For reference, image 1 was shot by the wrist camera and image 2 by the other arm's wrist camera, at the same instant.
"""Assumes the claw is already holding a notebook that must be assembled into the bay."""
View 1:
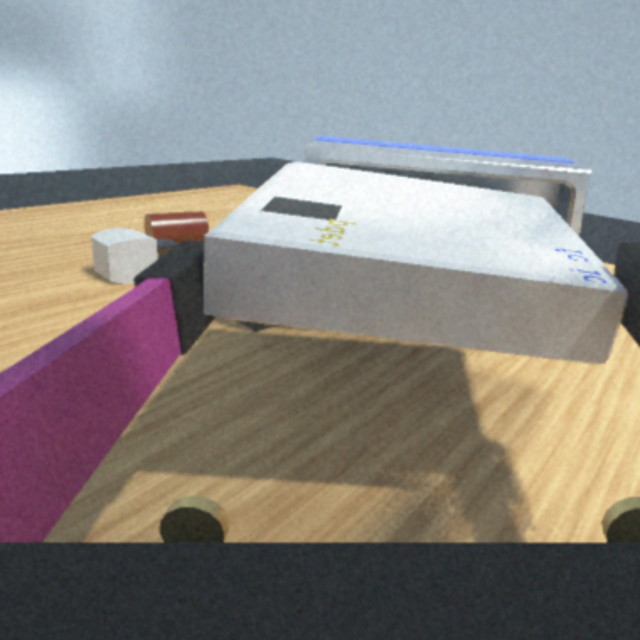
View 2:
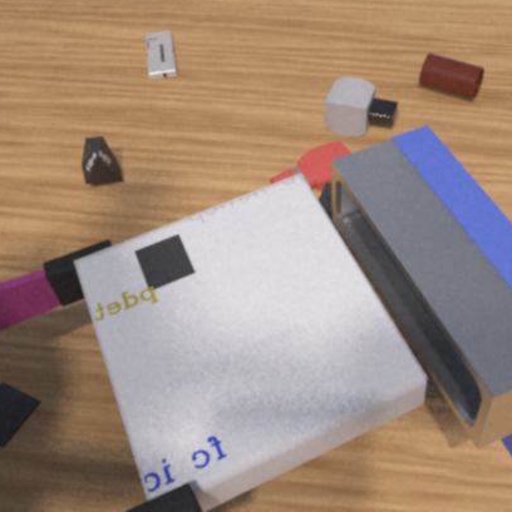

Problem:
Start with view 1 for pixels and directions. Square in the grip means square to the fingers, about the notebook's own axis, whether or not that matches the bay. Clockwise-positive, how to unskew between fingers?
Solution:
-8°
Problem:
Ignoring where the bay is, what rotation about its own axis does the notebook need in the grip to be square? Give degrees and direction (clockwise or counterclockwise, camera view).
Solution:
8° counterclockwise
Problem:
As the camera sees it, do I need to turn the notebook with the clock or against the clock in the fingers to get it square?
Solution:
against
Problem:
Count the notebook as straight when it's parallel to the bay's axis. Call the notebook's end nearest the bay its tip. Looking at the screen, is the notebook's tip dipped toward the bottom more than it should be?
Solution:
No
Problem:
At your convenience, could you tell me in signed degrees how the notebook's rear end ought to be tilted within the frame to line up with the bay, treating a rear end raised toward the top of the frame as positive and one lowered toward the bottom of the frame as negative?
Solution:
+3°
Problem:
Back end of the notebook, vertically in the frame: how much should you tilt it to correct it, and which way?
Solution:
3°, up
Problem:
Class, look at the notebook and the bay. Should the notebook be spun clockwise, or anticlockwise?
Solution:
anticlockwise
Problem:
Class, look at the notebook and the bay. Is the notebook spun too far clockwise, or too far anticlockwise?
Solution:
clockwise
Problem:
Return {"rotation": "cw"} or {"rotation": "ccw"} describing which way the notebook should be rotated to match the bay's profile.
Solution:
{"rotation": "ccw"}
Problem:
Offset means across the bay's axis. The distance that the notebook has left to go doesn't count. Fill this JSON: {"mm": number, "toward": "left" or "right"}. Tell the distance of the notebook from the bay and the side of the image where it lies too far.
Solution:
{"mm": 10.4, "toward": "left"}
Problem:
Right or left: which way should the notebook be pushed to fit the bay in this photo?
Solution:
It should be pushed to the right.
